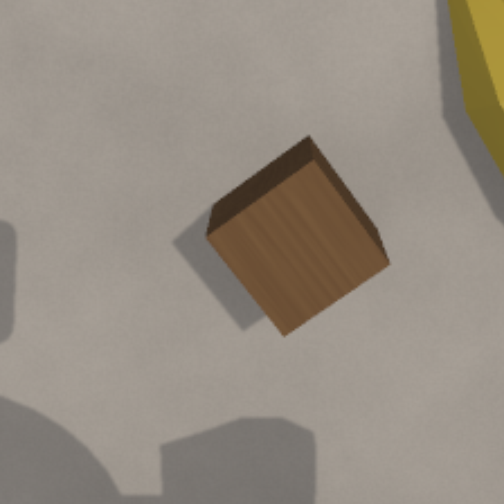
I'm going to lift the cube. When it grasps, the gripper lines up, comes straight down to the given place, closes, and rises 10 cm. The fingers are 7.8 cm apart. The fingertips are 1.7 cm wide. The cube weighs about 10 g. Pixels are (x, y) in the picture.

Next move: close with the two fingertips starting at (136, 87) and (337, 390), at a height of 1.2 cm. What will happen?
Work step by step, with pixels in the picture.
Way in: clear.
The fingers overlap it by 1.3 cm from their tips.
Width at the pads: 2.5 cm
Once gripped, the pads press on it head-on.
Weight: about 10 g
Center of mass: (296, 232), 1.0 cm horizontally from the middle of where it's gripped
The pads can hold that.
Answer: It's held firmly, and lifts cleanly.
